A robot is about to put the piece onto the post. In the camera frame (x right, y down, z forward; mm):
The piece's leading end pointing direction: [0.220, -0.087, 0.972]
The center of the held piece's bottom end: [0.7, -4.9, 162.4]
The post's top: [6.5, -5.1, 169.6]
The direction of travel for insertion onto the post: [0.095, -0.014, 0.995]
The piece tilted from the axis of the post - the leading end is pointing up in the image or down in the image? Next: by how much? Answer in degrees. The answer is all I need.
up, 4 deg
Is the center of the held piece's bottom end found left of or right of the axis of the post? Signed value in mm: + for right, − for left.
-5.1
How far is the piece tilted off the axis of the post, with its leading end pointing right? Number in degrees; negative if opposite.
+7
